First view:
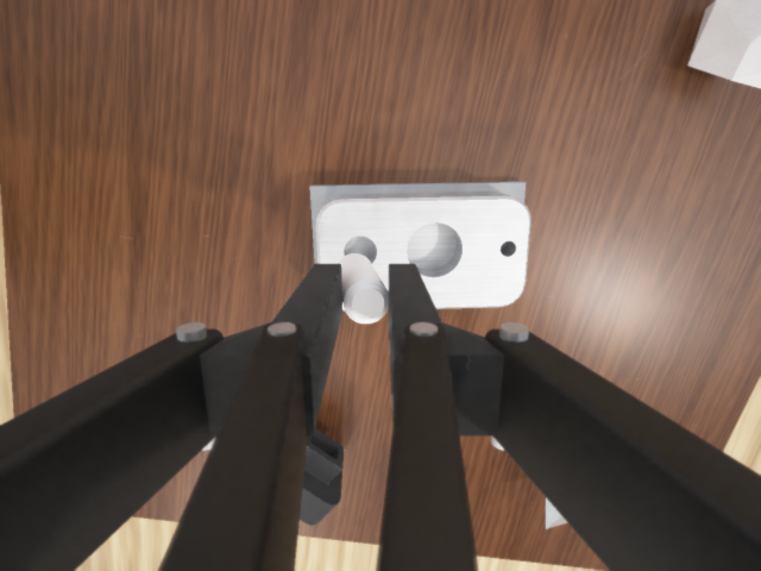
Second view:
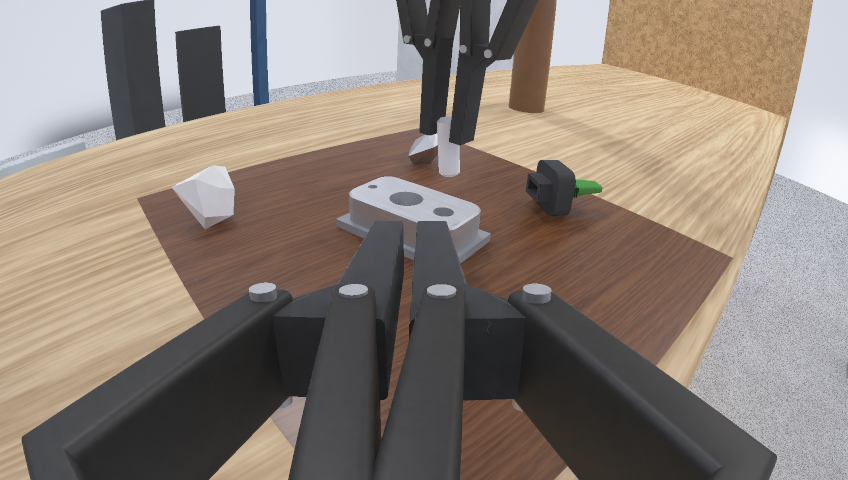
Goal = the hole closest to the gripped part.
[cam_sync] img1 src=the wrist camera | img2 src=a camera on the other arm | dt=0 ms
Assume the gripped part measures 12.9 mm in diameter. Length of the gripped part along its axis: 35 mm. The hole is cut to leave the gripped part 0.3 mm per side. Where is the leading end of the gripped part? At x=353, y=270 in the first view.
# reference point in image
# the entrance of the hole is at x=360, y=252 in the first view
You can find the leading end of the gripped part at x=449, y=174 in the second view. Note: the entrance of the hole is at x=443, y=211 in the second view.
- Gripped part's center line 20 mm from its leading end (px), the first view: x=360, y=287
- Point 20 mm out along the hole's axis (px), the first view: x=360, y=265
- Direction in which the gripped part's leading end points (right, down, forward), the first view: [-0.17, -0.29, 0.94]
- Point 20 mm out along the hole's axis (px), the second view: x=445, y=182
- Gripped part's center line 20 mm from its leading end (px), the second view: x=448, y=143
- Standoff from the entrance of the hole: 26 mm
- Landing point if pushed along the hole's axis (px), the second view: x=446, y=212
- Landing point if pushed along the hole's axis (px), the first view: x=354, y=253

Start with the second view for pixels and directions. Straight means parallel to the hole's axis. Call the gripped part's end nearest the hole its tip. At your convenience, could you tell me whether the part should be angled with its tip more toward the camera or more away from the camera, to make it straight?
Away

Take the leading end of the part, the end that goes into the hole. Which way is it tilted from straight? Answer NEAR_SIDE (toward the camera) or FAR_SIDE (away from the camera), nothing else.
NEAR_SIDE

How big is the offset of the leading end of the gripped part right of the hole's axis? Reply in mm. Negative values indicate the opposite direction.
2

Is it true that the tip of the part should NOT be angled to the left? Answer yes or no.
no

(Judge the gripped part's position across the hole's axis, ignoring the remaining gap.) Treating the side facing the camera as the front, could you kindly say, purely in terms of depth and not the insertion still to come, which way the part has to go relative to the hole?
Toward the back

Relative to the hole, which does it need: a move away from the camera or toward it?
away
